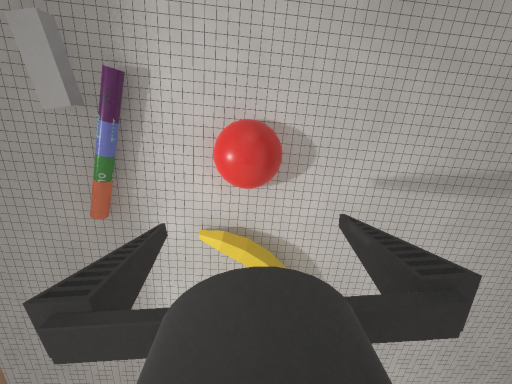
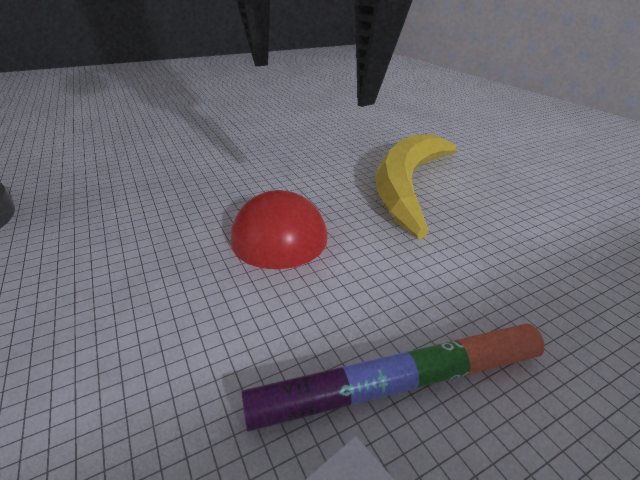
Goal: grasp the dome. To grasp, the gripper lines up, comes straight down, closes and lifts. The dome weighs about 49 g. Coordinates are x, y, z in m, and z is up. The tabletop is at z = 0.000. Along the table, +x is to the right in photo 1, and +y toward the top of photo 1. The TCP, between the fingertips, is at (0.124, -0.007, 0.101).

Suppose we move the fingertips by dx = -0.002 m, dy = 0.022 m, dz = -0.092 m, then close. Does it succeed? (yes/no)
yes

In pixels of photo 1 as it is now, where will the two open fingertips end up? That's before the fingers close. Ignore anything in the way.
(193, 161) and (303, 155)

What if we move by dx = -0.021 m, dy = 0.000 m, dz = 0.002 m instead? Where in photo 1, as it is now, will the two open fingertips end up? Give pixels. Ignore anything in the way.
(129, 231) and (305, 222)

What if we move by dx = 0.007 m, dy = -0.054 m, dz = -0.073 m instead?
(206, 241) and (311, 235)

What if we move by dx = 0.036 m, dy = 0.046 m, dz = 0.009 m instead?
(220, 156) and (426, 145)

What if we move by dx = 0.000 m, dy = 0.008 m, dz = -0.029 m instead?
(178, 200) and (325, 192)

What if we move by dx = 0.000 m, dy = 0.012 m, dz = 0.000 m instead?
(163, 211) and (341, 201)

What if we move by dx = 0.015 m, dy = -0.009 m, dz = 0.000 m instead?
(192, 242) and (360, 233)
